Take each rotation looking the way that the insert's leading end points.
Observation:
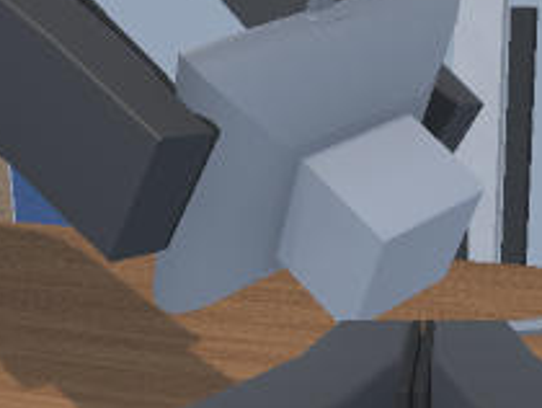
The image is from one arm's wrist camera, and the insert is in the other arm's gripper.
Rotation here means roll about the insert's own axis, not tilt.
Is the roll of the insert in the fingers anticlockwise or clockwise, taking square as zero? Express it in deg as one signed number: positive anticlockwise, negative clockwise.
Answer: -18
